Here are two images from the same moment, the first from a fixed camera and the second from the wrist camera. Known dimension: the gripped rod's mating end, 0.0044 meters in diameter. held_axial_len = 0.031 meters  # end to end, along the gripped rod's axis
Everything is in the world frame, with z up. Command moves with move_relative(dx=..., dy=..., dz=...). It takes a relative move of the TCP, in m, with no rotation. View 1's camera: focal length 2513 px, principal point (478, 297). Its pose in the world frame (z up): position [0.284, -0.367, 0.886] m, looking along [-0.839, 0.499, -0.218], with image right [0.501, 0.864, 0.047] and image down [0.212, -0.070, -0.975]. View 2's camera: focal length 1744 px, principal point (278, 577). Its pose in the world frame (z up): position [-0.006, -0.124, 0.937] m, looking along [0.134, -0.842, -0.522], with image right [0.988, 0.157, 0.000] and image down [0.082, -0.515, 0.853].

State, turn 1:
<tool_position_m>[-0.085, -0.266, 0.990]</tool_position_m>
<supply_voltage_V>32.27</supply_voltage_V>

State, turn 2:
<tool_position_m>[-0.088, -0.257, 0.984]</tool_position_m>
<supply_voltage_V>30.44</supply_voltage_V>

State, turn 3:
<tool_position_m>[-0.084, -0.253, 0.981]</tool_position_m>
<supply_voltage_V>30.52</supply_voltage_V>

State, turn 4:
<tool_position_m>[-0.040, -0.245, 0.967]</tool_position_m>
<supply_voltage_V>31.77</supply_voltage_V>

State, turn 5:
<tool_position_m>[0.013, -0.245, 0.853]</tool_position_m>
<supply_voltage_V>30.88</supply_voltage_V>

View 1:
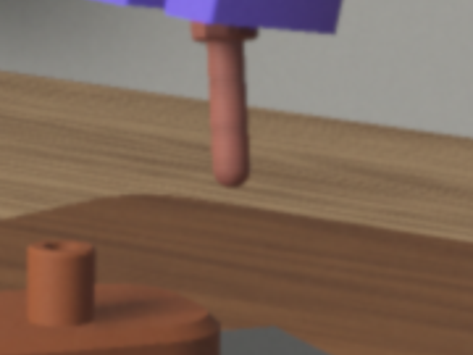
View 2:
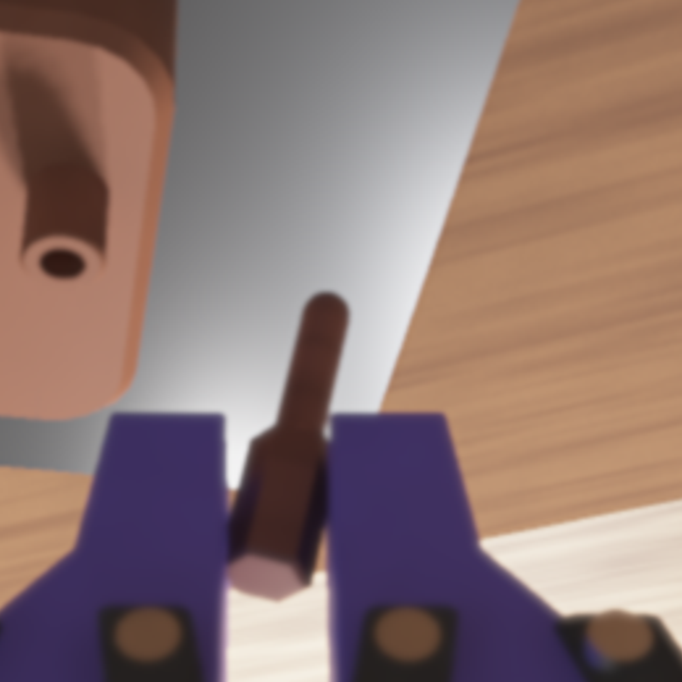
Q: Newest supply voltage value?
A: 30.88 V
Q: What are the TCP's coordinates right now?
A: [0.013, -0.245, 0.853]
